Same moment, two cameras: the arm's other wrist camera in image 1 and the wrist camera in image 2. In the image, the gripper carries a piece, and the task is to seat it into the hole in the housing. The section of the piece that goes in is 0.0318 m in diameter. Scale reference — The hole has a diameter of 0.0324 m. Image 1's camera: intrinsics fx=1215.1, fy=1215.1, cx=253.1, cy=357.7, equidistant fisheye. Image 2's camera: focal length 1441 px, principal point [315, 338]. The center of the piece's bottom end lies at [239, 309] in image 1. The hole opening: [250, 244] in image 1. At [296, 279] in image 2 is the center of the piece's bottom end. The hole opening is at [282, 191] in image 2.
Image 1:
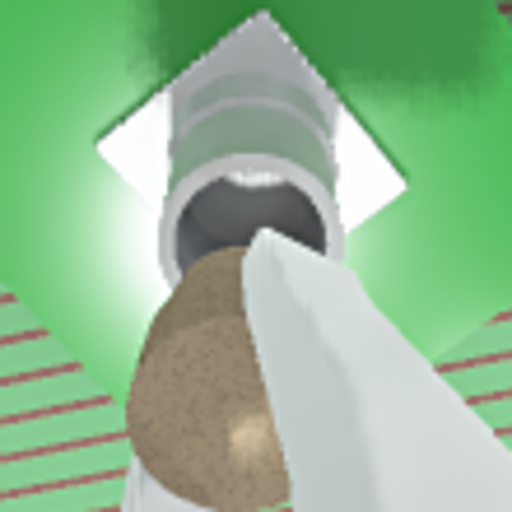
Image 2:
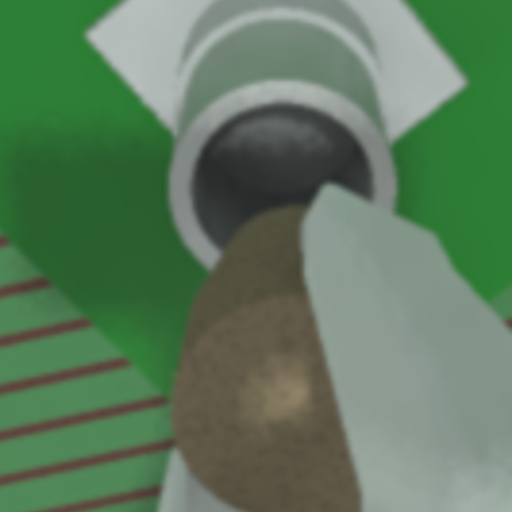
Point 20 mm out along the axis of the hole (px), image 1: [250, 279]
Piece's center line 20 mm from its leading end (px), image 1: [238, 356]
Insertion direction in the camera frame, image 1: [0.00, -0.43, 0.90]
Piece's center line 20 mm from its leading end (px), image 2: [299, 337]
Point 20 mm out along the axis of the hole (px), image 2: [283, 234]
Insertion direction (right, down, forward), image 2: [-0.03, -0.44, 0.90]
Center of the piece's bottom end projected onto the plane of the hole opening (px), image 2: [293, 195]
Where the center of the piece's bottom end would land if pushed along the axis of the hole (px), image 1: [241, 240]
